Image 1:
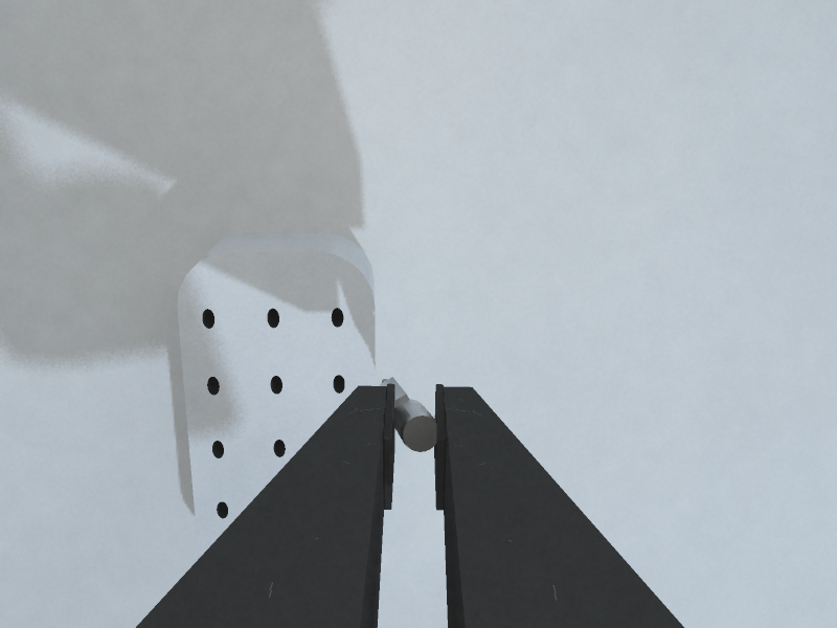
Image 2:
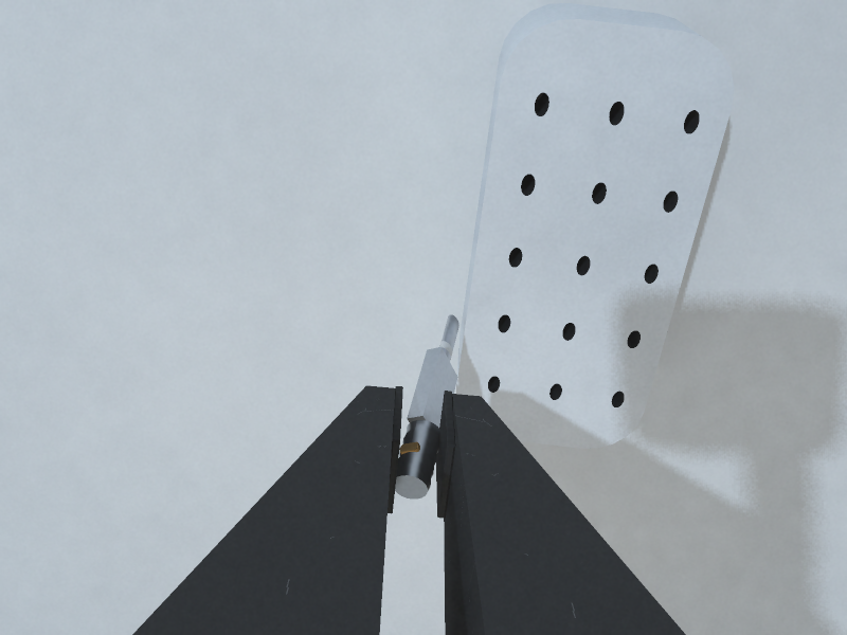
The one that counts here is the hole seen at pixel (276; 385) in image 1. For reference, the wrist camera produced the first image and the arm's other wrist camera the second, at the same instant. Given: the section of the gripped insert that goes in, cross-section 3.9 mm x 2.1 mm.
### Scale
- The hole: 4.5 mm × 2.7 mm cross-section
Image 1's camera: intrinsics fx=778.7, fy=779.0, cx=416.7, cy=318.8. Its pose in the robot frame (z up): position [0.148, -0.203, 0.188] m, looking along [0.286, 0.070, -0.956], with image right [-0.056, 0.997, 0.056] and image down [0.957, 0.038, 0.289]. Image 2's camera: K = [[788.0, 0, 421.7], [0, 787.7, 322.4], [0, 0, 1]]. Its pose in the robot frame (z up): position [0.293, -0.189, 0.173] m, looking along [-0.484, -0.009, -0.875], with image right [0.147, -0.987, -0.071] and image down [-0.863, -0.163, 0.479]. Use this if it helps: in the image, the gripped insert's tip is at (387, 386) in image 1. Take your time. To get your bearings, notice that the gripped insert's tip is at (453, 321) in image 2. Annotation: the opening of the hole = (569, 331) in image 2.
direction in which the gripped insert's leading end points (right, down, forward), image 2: [0.19, -0.63, 0.76]
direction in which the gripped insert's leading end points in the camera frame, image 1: [-0.16, -0.09, 0.98]
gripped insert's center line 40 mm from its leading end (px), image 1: (416, 426)
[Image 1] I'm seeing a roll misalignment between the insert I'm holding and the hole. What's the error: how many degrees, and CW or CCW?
29° CCW
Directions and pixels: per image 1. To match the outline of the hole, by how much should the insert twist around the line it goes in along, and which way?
Clockwise, 29°.
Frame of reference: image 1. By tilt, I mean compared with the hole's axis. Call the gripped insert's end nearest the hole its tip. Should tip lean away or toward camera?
toward
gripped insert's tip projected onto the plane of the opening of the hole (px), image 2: (453, 317)
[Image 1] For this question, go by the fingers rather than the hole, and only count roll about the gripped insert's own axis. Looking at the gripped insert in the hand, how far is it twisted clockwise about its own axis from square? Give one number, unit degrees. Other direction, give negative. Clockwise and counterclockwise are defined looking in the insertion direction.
-30
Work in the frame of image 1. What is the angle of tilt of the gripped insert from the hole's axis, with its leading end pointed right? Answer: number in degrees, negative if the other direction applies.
-4
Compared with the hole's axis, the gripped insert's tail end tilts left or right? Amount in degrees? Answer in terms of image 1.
right, 4 deg
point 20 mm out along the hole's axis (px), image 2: (578, 382)
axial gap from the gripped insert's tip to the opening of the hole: 1.6 mm
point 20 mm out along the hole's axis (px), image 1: (264, 421)
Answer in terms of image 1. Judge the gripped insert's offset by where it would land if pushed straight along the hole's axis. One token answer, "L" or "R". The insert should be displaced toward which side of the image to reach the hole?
L
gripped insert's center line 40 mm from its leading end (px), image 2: (416, 463)
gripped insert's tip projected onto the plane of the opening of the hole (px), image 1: (387, 383)
